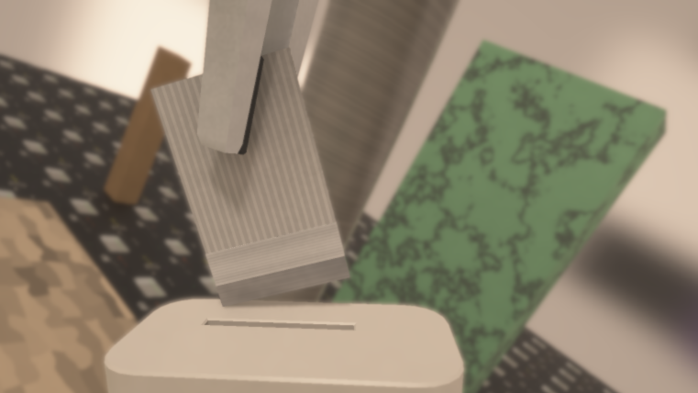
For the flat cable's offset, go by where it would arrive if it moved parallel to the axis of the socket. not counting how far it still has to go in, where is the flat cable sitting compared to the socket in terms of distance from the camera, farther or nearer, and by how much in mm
farther, 6.6 mm
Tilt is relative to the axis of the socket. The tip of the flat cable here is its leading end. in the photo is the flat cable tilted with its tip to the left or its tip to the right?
right
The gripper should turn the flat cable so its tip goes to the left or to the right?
So the tip goes to the left.
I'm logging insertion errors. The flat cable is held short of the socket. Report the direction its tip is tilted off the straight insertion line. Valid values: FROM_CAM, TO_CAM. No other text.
TO_CAM
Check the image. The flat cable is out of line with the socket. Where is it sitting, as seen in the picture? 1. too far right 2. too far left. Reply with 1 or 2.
1
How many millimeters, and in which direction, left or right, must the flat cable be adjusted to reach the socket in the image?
1.3 mm, left
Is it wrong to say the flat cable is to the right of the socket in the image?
No
